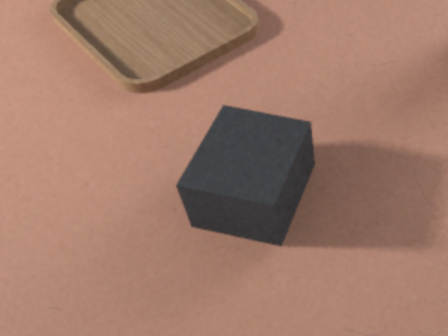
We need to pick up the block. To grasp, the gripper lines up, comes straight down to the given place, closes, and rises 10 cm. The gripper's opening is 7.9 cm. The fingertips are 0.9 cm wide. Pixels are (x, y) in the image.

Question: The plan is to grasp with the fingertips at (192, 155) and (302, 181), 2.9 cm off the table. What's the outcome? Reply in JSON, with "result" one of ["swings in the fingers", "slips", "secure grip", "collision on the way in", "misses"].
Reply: {"result": "secure grip"}
